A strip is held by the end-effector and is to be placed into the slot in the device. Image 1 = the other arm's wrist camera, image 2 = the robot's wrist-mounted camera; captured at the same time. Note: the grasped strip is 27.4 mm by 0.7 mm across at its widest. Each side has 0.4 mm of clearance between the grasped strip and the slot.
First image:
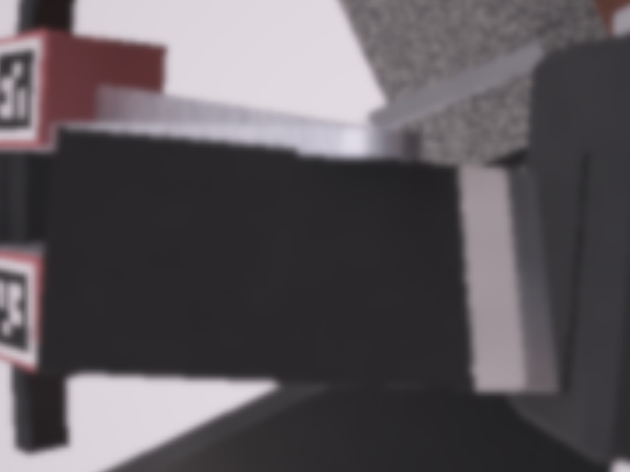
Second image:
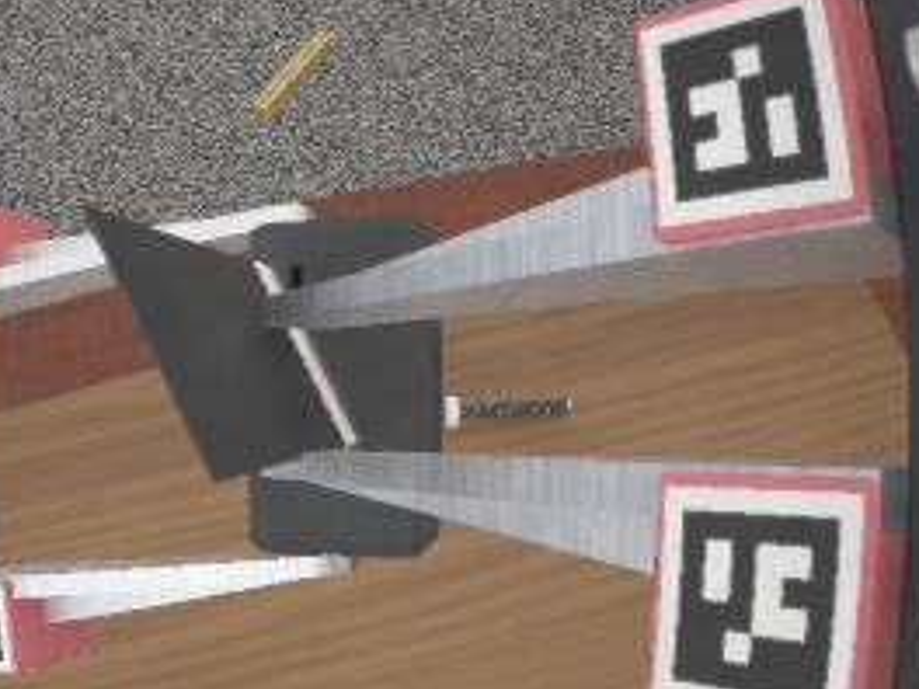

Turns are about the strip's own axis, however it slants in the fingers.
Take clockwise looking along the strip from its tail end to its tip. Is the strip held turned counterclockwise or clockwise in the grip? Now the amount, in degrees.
27 deg counterclockwise
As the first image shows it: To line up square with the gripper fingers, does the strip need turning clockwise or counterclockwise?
Clockwise
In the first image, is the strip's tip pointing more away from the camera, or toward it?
Away
